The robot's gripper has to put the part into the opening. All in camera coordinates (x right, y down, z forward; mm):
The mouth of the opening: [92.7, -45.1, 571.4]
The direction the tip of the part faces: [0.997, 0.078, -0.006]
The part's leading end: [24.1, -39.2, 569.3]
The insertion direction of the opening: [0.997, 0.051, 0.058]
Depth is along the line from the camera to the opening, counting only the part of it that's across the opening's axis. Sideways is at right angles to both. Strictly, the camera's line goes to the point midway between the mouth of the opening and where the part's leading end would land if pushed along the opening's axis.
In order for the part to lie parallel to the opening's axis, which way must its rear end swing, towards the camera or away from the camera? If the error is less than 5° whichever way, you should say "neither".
neither
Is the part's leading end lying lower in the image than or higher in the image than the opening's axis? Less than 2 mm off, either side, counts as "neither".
Lower
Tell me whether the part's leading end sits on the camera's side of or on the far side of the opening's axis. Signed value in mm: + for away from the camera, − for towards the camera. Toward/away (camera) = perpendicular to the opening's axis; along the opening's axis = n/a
1.1
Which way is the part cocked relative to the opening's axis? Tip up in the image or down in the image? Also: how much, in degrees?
Down, 1°
